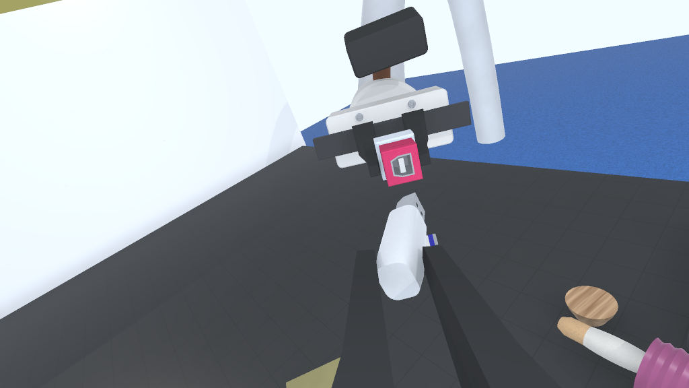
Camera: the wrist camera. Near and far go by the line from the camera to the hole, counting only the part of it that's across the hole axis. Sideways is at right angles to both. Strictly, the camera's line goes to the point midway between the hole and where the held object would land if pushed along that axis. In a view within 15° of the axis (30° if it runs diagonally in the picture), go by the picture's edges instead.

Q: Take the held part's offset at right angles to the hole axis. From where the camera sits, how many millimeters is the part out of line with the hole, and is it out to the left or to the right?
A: 3.5 mm, to the left
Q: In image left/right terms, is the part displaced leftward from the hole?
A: Yes
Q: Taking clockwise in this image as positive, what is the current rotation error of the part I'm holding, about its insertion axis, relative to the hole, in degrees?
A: -15.0°
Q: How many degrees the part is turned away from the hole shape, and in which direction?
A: 15.0° counterclockwise
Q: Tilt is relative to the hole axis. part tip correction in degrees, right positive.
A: -13.4
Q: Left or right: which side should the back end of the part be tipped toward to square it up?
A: Right
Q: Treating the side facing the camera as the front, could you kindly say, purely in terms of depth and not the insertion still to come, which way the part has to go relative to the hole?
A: Toward the front
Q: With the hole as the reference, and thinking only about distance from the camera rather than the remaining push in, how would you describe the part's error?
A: Further from the camera than the target
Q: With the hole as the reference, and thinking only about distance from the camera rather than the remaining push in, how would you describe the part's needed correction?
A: Closer to the camera
